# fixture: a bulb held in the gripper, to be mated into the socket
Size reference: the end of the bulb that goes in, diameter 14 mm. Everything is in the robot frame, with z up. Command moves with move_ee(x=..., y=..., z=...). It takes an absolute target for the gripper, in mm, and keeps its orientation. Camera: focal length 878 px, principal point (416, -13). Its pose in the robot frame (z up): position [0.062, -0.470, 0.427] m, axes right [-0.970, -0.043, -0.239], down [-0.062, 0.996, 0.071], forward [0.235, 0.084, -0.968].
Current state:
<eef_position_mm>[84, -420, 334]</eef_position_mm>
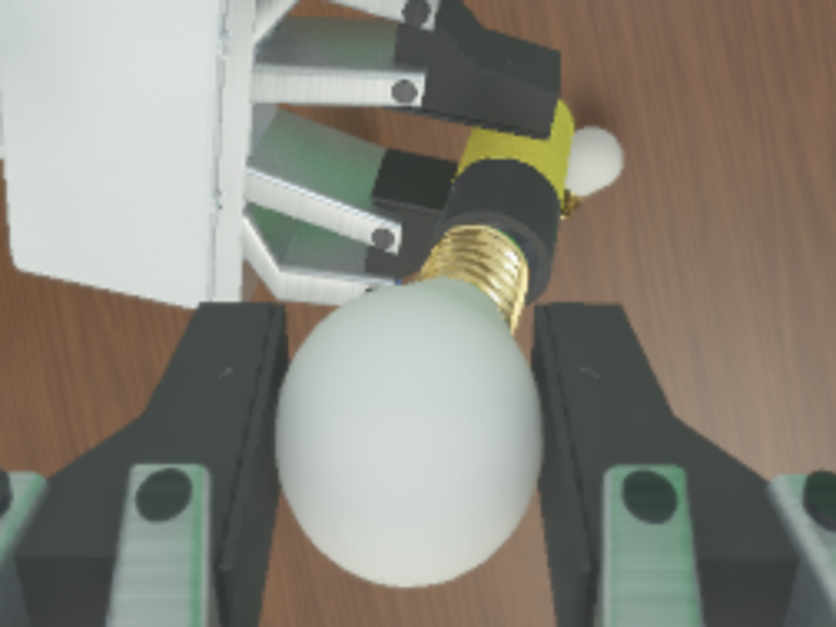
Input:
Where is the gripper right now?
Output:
[84, -420, 334]
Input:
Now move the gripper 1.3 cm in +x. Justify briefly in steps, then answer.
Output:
Now at [84, -420, 334]
Move by [13, 0, 0]
x: 84 + 13 = 97
y: -420 + 0 = -420
z: 334 + 0 = 334
=> move_ee(x=97, y=-420, z=334)
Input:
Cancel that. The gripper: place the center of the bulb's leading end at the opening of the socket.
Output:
move_ee(x=85, y=-415, z=320)
